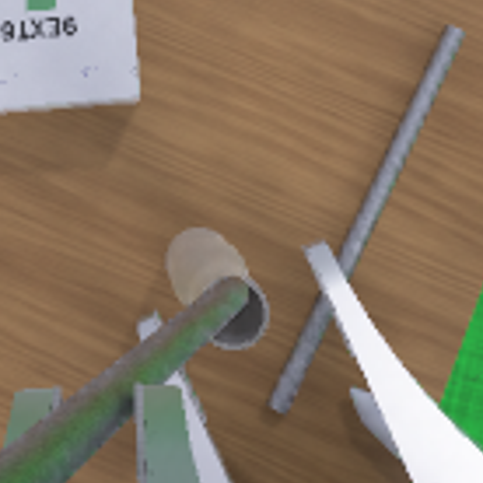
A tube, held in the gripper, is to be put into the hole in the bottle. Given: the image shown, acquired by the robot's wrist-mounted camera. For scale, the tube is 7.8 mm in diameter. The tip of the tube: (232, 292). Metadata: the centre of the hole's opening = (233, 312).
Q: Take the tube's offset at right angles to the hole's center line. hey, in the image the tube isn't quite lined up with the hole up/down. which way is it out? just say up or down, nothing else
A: up

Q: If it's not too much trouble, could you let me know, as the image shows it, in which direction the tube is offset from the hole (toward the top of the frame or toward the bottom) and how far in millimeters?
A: Toward the top of the frame, 5.0 mm

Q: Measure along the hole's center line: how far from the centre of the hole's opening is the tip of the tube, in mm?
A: Hard to tell from nearly end-on: probably 0 to 20 mm. A look from the side would help.

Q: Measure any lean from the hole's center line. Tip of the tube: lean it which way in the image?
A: Left

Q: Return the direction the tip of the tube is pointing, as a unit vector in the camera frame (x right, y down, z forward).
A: [0.29, 0.08, 0.95]

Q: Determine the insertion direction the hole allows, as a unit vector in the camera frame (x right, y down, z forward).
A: [-0.01, 0.12, 0.99]

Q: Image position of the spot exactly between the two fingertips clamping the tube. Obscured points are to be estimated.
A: (98, 398)

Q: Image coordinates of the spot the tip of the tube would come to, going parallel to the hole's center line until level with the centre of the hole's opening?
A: (232, 291)

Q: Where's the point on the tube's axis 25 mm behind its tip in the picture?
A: (209, 313)

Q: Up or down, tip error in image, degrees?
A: Up 2°

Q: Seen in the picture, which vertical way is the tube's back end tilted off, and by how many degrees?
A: Down, 2°
